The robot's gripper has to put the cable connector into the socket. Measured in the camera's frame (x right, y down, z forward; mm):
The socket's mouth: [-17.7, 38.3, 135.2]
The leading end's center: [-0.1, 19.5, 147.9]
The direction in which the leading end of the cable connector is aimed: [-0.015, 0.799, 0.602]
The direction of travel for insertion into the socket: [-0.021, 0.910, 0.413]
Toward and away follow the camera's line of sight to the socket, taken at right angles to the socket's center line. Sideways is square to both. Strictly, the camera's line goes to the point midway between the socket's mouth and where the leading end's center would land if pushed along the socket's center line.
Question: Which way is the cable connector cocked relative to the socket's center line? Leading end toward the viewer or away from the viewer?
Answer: Away
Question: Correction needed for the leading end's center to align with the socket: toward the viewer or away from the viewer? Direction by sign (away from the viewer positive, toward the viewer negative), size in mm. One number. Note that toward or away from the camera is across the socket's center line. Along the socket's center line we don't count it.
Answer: -18.3
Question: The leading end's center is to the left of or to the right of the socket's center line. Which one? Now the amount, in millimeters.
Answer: Right, 18.6 mm
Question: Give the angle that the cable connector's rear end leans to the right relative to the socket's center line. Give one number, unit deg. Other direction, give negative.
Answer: -1.0
